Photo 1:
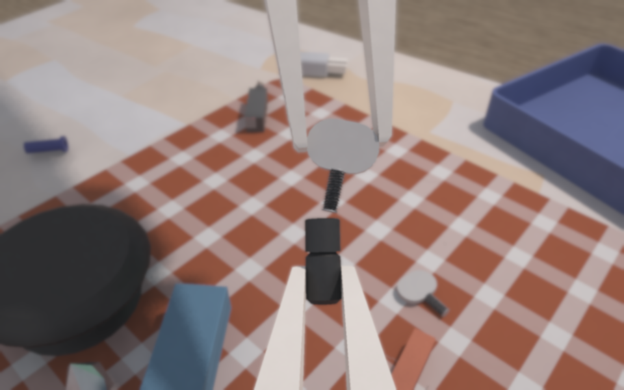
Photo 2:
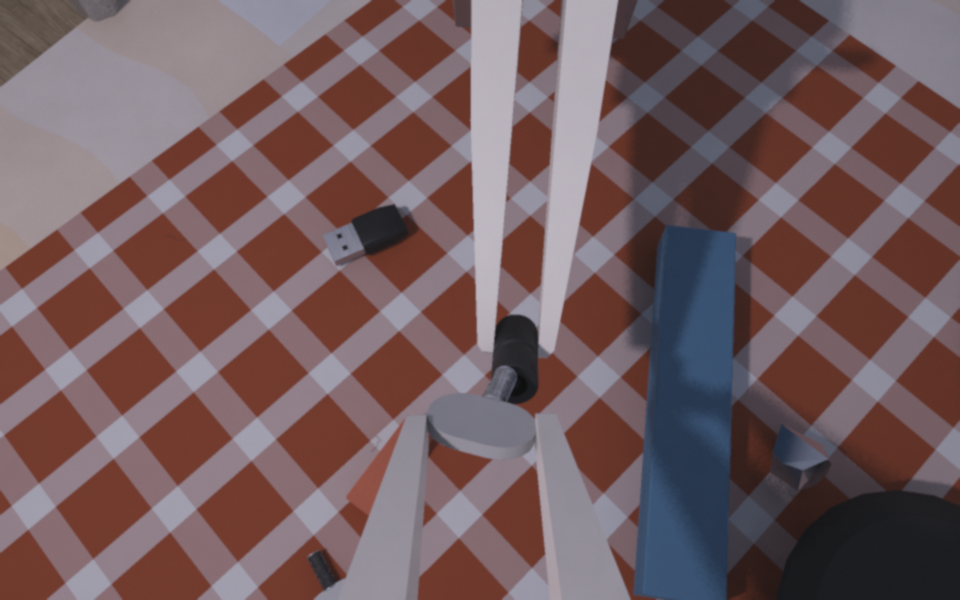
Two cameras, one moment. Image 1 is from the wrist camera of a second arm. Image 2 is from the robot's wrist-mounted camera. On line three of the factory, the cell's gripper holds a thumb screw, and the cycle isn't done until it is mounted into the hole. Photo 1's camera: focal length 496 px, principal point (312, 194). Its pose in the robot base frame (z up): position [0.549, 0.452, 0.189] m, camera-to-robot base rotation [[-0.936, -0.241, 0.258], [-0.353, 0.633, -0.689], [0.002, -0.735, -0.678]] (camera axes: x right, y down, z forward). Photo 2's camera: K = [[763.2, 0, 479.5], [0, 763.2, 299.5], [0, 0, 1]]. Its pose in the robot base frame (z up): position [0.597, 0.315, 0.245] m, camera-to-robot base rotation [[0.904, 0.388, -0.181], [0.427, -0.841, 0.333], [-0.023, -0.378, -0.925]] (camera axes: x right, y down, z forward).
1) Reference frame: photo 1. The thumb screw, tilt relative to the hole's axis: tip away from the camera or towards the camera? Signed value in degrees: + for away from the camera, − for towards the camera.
1.2
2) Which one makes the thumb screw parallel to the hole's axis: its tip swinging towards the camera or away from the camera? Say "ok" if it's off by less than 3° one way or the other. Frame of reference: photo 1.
ok
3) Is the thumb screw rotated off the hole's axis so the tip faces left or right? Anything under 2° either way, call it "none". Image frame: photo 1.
Left
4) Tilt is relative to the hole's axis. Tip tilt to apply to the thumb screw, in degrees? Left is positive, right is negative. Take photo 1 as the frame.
-12.7°
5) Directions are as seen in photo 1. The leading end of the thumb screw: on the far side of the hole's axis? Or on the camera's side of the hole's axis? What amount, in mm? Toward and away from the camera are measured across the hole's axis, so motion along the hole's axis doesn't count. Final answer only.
3.3 mm to the camera's side
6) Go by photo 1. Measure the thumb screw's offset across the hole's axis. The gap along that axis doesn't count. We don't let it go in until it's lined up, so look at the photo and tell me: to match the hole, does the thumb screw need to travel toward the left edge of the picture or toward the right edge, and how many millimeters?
Toward the left edge, 2.0 mm
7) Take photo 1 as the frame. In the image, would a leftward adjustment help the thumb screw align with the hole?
Yes
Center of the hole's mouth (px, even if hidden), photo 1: (322, 218)
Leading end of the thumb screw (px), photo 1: (329, 211)
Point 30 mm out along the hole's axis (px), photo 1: (320, 117)
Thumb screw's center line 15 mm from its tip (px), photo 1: (339, 160)
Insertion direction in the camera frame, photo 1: [0.02, 0.99, -0.11]
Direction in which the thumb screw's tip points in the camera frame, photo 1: [-0.20, 0.98, -0.08]
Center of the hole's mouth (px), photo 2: (514, 385)
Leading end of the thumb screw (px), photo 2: (505, 375)
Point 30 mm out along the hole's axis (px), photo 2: (511, 478)
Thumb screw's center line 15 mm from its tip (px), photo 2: (486, 414)
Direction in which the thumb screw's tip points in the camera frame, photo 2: [0.27, -0.40, 0.87]
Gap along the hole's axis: 1.8 mm
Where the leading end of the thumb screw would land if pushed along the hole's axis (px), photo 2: (506, 371)
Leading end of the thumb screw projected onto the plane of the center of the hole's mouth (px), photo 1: (329, 217)
